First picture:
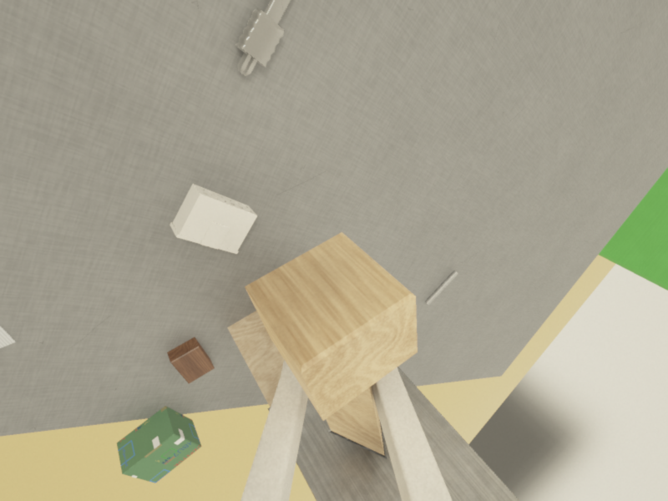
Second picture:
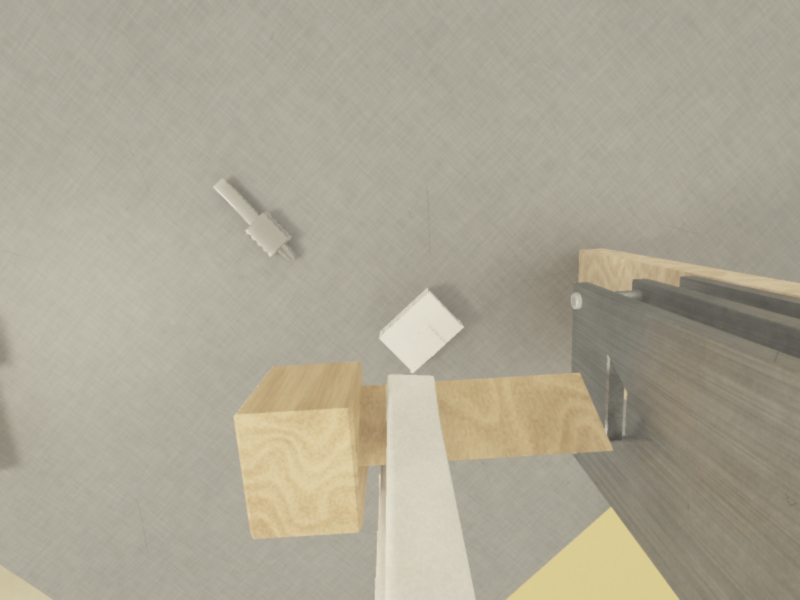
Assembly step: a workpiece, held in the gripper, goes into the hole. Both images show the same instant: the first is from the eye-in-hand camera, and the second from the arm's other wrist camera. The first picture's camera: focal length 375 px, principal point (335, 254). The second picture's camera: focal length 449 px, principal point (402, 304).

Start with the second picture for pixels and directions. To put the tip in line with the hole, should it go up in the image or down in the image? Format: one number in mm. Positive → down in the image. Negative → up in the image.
-3

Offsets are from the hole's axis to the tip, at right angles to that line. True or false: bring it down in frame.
False

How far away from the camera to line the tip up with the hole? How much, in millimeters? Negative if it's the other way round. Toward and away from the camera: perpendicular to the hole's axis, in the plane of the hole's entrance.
3

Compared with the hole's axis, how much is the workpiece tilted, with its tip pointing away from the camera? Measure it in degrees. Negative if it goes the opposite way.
0

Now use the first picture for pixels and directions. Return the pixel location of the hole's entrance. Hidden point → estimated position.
(363, 426)

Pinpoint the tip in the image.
(363, 426)

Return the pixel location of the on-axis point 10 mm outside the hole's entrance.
(361, 418)

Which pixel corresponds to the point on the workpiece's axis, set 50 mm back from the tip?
(347, 370)

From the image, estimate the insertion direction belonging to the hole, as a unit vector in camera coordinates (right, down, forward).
[0.16, 0.71, 0.69]

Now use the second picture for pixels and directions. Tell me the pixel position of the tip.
(589, 423)

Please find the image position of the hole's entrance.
(619, 411)

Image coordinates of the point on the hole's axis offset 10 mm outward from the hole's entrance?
(585, 413)

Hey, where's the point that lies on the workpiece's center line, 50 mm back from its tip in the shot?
(416, 434)

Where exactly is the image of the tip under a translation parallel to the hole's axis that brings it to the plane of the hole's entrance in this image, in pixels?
(625, 421)

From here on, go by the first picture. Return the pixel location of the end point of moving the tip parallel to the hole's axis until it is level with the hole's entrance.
(366, 435)

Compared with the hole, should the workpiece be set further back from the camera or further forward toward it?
Further back

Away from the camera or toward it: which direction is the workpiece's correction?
Away from the camera.
